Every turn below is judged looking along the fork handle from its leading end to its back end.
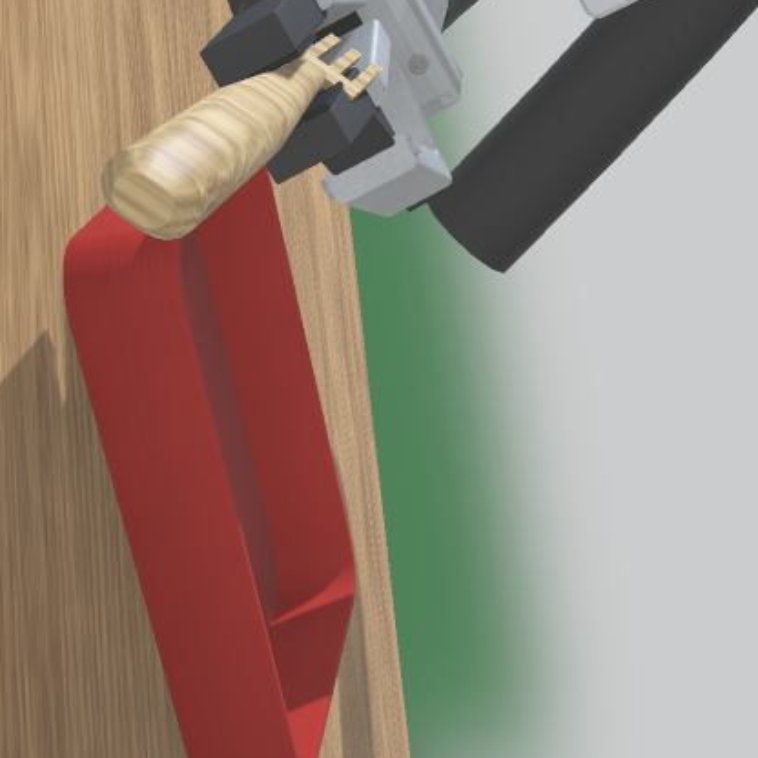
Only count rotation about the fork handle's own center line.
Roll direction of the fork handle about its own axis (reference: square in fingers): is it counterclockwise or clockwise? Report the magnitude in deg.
counterclockwise, 28°
